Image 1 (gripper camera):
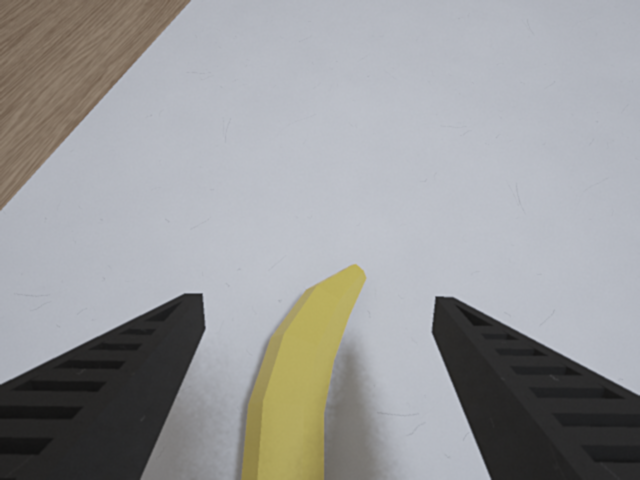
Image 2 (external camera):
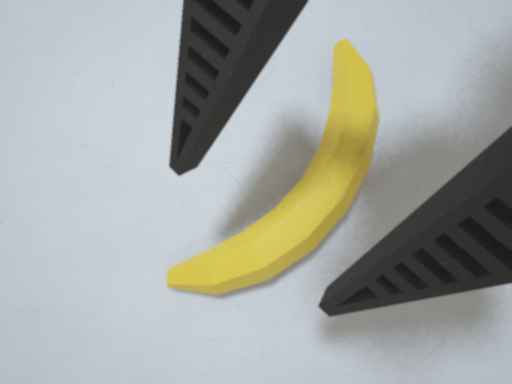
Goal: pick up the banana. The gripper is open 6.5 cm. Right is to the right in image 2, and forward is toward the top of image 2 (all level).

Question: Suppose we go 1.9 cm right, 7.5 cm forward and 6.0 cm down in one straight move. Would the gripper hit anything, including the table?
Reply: Yes
